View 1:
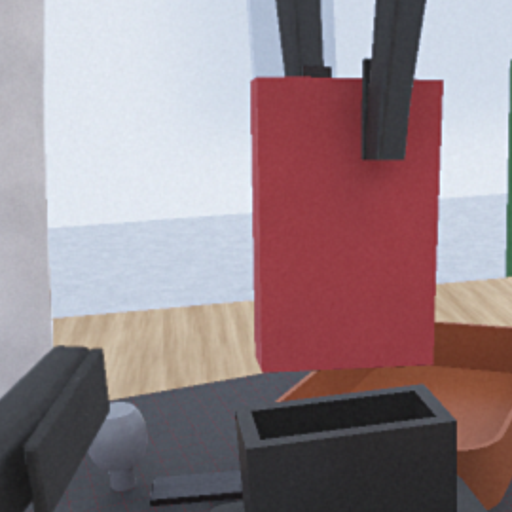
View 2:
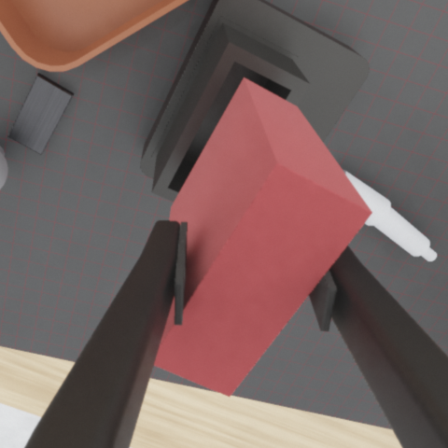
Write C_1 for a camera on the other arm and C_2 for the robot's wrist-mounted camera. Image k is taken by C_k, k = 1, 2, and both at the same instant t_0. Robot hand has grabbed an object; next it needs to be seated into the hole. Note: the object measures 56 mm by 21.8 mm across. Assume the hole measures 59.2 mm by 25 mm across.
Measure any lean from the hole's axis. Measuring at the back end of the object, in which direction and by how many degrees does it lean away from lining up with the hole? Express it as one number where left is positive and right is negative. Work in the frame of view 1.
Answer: -3°
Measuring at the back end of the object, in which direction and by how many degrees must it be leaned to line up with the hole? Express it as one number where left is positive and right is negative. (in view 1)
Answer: +3°
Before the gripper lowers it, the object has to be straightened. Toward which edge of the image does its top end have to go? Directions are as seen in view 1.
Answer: Left
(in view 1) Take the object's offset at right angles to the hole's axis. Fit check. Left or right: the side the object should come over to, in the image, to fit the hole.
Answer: Left
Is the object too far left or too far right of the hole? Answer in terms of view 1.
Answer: right
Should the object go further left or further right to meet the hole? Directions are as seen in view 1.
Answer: left
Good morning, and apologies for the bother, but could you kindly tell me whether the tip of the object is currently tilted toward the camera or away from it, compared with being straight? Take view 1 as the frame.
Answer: Toward
